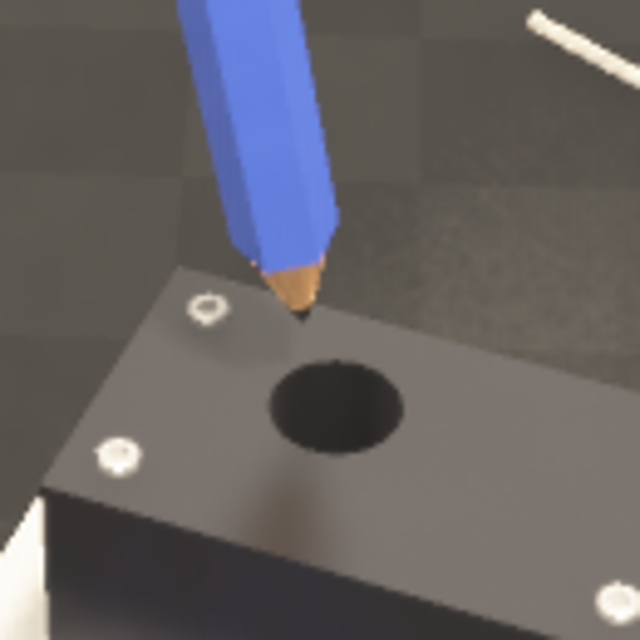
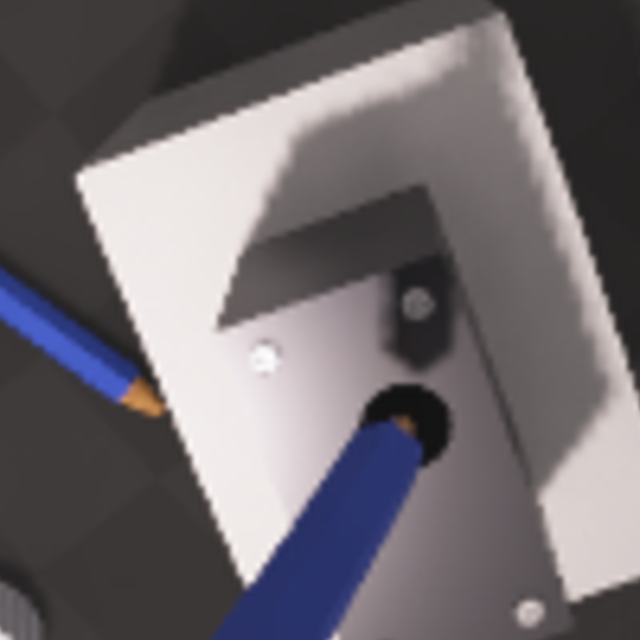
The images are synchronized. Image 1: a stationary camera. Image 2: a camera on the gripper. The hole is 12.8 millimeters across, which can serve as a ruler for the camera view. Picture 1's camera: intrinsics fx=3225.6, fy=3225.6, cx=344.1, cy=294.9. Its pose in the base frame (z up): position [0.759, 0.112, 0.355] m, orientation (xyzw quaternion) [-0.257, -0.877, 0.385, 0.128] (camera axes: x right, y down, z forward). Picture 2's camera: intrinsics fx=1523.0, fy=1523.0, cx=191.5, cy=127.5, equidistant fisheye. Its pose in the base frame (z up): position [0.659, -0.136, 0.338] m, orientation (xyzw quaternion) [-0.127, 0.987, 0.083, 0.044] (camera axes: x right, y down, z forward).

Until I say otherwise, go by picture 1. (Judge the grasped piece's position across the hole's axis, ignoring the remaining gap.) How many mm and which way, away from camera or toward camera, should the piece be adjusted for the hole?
3 mm toward the camera.
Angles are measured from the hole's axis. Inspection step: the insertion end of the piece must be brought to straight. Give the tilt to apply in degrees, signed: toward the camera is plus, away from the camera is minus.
10.5°
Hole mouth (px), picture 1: [336, 406]
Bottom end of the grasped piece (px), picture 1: [303, 318]
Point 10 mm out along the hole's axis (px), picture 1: [338, 329]
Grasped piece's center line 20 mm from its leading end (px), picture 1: [274, 182]
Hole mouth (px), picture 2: [405, 427]
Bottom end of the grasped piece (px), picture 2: [406, 420]
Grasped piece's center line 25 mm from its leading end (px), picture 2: [362, 494]
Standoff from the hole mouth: 0.009 m
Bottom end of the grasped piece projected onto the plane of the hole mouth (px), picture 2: [405, 398]
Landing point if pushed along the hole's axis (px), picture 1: [301, 386]
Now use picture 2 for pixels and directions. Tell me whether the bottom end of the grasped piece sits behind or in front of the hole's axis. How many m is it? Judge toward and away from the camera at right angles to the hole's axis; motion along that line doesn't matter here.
In front, 0.004 m
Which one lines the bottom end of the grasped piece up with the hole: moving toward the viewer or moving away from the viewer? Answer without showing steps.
Away
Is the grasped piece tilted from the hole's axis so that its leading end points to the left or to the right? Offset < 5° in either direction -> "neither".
Right
